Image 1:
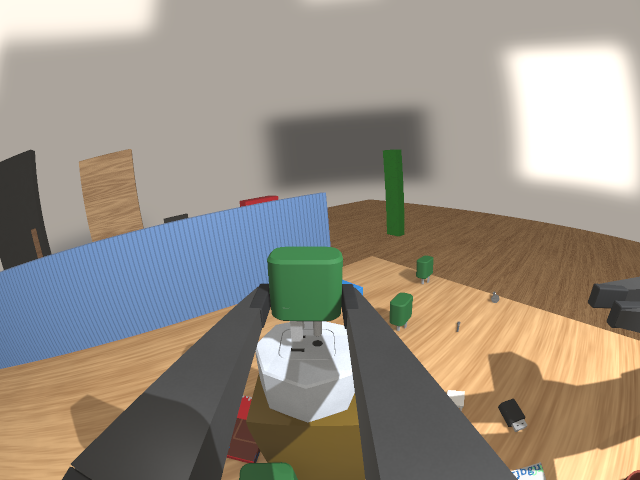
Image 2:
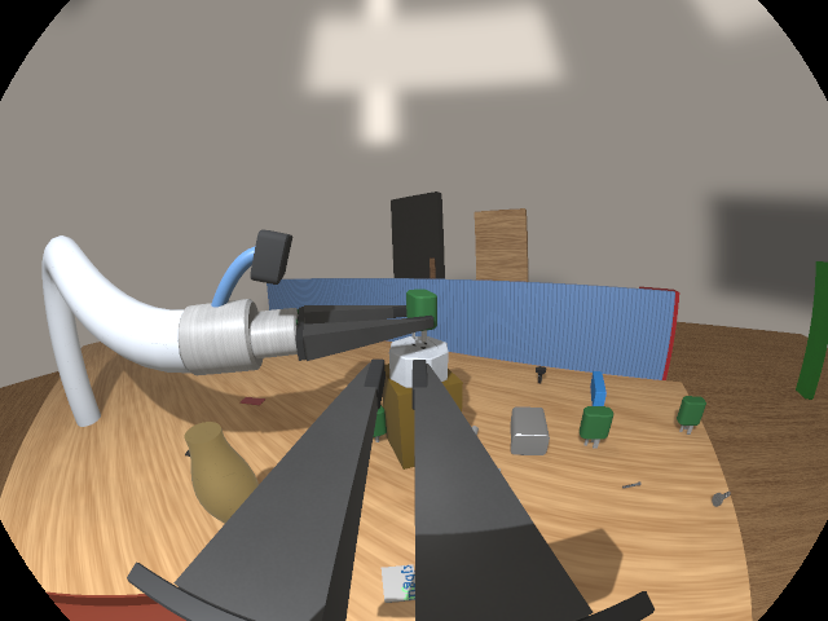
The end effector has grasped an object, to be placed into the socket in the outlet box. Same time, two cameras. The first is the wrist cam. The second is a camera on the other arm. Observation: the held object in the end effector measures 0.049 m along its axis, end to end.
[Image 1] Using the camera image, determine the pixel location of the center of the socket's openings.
(307, 343)

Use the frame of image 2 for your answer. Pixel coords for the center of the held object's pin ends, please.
(421, 339)

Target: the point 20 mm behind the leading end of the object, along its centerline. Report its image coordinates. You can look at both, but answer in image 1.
(306, 304)

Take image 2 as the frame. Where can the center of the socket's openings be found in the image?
(421, 345)

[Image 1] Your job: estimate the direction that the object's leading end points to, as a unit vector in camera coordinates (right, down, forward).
[0.00, 0.96, 0.28]

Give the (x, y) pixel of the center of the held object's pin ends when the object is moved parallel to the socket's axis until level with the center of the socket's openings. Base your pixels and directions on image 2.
(421, 345)

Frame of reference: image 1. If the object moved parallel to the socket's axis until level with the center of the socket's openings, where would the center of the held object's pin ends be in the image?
(307, 343)

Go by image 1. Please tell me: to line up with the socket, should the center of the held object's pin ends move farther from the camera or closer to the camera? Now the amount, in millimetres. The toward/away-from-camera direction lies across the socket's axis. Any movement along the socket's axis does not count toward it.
0.0 mm

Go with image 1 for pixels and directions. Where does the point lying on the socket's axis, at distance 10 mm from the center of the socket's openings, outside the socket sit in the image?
(306, 329)

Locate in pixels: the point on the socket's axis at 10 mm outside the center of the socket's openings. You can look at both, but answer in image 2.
(421, 336)

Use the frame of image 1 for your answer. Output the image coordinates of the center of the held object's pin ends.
(307, 334)

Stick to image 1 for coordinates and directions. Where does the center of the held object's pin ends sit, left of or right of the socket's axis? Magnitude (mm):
0.1 mm right

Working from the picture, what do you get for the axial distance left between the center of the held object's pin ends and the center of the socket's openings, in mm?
6.6

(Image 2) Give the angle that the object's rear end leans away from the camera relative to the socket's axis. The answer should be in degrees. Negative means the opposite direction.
0
